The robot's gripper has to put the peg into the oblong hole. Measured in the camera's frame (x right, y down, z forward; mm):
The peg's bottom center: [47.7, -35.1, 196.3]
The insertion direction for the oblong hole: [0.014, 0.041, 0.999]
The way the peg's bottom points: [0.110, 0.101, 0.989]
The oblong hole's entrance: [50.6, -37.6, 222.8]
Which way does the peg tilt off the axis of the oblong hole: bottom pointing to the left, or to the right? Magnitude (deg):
6 degrees right

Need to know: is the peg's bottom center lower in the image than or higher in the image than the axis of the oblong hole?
lower

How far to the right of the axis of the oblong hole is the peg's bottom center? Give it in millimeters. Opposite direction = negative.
-3

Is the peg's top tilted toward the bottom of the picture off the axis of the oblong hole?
no
